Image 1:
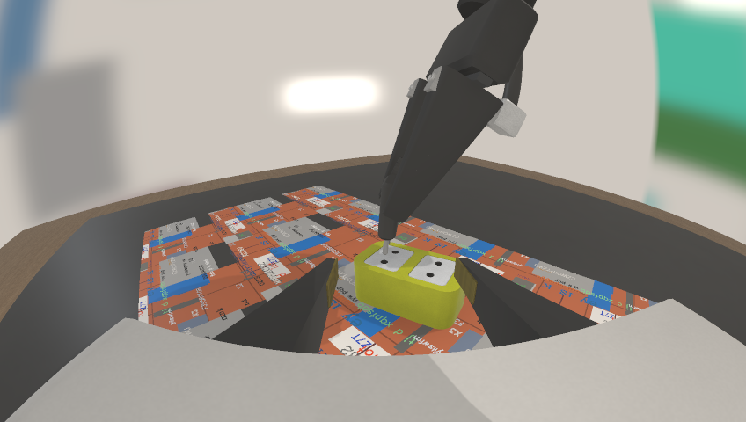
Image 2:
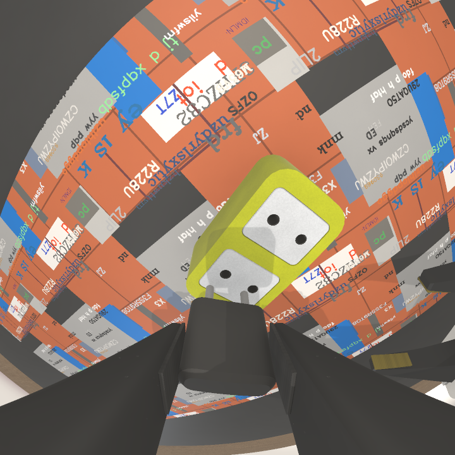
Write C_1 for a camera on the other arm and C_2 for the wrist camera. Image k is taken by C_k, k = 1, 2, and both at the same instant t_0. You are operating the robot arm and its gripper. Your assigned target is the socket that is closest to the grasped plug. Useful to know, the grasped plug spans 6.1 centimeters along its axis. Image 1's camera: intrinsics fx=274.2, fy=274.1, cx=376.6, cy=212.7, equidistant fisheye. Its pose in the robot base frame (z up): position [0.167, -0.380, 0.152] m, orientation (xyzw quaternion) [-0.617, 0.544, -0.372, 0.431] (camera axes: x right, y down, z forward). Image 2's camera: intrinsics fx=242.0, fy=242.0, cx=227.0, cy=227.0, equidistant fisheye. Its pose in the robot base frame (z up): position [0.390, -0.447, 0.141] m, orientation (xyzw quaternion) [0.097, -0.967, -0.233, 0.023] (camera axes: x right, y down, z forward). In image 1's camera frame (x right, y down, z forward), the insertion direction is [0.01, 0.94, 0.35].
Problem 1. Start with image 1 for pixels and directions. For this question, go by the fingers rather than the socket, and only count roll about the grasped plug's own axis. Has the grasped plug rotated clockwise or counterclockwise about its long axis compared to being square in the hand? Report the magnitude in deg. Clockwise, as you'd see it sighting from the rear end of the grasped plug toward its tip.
Clockwise, 12°

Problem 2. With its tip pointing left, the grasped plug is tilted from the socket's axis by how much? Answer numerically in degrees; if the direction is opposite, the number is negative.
5

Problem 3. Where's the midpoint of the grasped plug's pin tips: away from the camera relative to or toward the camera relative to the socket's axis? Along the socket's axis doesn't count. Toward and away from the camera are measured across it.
Away

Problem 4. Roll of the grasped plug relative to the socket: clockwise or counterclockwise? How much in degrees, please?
Counterclockwise, 23°

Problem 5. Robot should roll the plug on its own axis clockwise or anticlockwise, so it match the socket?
clockwise

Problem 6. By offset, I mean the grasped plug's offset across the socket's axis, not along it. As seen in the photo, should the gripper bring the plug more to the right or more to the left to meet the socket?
It should bring it more to the right.
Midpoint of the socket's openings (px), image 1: [389, 256]
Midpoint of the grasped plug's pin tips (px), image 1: [386, 248]
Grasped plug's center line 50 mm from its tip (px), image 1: [391, 192]
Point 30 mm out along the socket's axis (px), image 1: [390, 223]
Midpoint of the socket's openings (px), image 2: [239, 282]
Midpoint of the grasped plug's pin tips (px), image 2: [227, 290]
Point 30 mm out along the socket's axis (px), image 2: [242, 323]
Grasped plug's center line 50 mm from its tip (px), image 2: [227, 365]
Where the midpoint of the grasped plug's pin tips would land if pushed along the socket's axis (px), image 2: [227, 285]
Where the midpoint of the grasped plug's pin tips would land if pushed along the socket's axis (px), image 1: [386, 253]

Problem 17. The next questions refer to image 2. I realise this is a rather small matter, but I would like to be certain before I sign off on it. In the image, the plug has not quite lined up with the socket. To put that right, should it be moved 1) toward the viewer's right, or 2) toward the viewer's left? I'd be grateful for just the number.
1
